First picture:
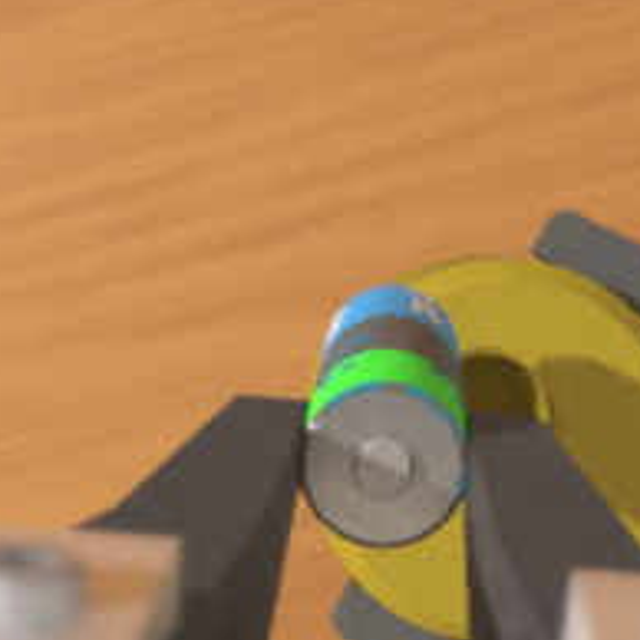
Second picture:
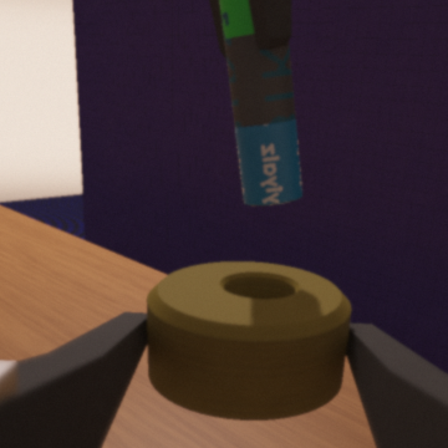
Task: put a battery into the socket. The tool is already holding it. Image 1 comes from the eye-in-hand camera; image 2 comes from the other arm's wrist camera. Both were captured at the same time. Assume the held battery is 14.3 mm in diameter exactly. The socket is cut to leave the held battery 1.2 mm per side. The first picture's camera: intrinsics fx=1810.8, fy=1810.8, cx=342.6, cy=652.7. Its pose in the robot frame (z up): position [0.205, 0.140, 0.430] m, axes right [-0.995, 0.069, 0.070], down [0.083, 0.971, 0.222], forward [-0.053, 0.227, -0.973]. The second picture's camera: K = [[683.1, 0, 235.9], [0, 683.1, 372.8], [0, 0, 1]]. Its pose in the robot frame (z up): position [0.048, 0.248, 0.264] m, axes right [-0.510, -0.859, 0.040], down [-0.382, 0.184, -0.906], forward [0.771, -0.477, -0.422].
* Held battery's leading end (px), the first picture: (392, 351)
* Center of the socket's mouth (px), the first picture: (487, 425)
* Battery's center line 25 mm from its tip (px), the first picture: (388, 401)
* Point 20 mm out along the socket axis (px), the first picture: (520, 446)
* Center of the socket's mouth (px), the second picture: (259, 284)
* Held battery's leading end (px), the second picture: (273, 200)
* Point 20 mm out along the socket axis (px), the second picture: (264, 197)
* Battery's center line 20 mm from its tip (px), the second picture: (264, 113)
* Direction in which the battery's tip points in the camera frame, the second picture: [0.13, 0.92, 0.38]
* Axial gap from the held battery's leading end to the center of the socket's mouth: 15.8 mm
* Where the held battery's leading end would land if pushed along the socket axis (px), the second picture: (269, 263)
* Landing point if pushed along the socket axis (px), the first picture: (375, 341)
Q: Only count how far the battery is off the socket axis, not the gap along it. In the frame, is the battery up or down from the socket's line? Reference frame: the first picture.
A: It's up from the line in the frame.
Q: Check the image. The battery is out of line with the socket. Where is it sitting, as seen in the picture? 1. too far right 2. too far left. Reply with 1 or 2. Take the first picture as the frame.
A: 2
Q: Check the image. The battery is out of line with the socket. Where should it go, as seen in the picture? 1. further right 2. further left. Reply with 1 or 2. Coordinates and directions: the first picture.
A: 1
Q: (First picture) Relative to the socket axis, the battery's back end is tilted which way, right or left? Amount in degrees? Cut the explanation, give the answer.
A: 8 degrees left
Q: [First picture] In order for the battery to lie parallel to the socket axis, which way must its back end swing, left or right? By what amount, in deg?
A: 8 degrees right
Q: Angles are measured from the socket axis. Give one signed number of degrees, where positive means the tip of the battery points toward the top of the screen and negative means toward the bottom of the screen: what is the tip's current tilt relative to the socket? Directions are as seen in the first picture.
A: 7
